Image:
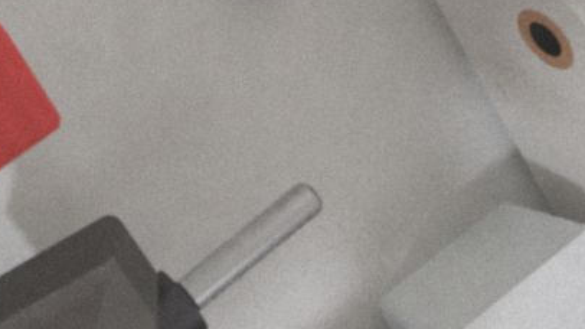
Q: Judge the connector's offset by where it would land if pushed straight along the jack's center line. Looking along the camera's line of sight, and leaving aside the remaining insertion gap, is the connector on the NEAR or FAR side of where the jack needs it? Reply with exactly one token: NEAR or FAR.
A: FAR
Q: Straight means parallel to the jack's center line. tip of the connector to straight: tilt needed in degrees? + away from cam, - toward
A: +2°
